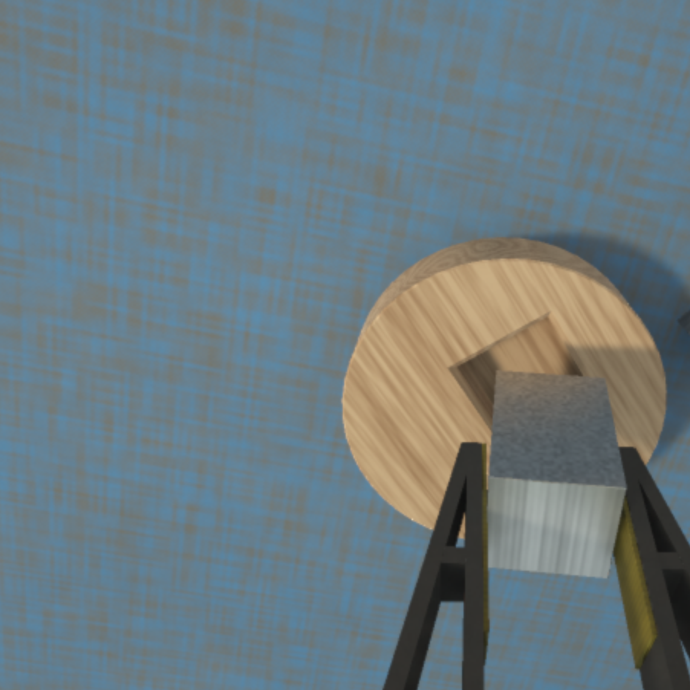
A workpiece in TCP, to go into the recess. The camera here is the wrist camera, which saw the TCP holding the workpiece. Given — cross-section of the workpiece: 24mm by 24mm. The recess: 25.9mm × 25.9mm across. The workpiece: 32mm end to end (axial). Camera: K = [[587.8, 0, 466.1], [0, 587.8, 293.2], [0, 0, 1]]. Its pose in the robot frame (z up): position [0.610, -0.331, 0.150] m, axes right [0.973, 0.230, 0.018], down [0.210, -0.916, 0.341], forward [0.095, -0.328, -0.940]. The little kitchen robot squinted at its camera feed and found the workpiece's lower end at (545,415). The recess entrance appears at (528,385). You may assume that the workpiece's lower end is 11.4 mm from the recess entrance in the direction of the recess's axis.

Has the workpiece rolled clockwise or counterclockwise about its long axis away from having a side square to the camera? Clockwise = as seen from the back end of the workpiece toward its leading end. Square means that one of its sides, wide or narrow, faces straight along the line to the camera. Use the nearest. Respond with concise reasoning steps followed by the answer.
Across its leading end, its midline runs from (494,411) to (598,419)
Square to the camera, that would run from (494,416) to (598,414)
So it's rolled about 7° clockwise
Answer: Clockwise
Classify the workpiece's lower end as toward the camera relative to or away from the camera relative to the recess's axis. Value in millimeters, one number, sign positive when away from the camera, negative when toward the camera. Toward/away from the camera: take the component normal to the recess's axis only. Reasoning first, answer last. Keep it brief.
Leading end at (545,415), recess at (528,385)
Gap along the axis ≈ 11.4 mm
Pushed straight in, it lands at (539,391)
Its miss has a component of 8.7 px away from the camera
Scale that way ≈ 3.52 px/mm
Offset = 8.7 / 3.52 = 2.5 mm
Answer: 2.5
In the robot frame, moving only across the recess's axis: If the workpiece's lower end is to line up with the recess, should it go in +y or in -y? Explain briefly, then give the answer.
Move right ≈ -2.3 mm, along [0.88, 0.47, 0.00]
Move away from the camera ≈ -2.5 mm, along [0.47, -0.88, 0.00]
y: -2.3 × 0.47 + -2.5 × -0.88 = 1.1 mm
Answer: +y
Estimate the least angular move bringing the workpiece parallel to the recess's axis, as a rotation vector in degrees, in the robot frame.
[-9, 4, 0]
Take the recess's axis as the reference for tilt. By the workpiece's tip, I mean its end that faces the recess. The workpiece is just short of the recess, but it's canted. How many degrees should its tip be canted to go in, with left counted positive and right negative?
+8°
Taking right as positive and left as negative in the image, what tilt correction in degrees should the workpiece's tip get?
-8°
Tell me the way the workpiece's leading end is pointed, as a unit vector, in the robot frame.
[0.07, 0.16, -0.98]
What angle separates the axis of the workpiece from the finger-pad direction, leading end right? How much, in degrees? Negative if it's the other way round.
5
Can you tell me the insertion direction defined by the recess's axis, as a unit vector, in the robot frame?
[0.00, 0.00, -1.00]
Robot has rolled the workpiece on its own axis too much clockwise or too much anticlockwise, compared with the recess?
clockwise
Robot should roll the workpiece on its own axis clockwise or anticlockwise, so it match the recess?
anticlockwise
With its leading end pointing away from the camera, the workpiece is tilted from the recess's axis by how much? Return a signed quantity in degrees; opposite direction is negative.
-6
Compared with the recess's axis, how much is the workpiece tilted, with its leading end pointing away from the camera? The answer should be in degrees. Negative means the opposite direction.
-6
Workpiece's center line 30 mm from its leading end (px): (550,520)
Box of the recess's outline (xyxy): [456, 319, 597, 445]
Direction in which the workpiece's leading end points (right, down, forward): [0.09, -0.47, 0.88]
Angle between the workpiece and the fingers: 10 degrees
